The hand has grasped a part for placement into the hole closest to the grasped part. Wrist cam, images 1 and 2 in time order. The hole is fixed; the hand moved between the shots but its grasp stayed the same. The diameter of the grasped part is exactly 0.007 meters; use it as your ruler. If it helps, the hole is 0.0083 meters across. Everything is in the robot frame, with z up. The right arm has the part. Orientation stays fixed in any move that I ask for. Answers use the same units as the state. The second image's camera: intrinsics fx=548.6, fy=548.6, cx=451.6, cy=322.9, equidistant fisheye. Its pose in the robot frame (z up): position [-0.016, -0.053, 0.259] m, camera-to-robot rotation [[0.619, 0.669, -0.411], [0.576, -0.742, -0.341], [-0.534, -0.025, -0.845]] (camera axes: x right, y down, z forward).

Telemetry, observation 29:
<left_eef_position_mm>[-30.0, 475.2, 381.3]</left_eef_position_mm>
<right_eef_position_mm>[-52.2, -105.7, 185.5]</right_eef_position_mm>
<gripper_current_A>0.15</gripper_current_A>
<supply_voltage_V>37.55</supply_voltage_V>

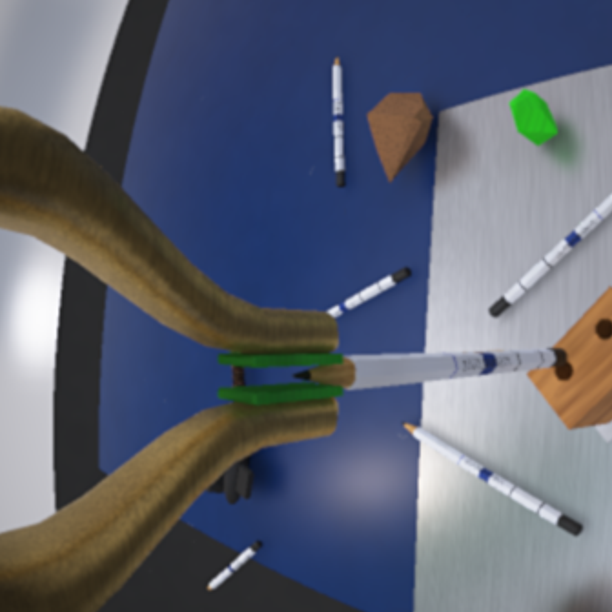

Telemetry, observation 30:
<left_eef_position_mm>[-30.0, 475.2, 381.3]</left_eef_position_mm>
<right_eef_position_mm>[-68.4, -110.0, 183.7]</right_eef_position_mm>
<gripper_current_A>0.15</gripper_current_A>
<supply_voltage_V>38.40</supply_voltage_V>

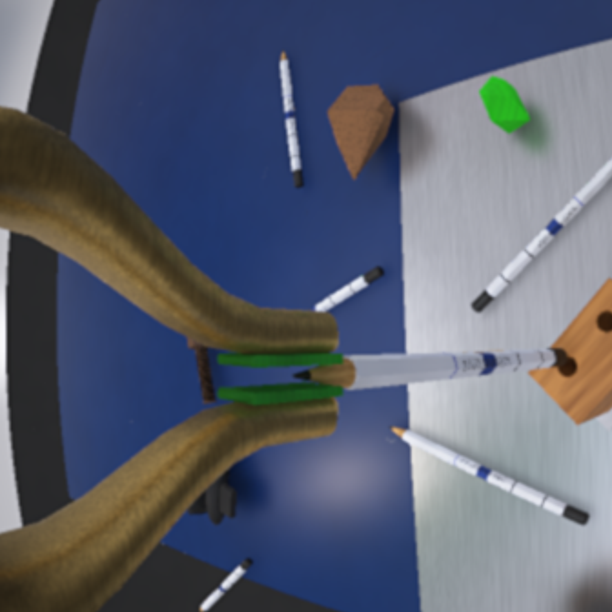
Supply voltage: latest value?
38.40 V
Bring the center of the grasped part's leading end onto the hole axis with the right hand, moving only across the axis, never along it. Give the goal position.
[-65.2, -112.4, 183.7]
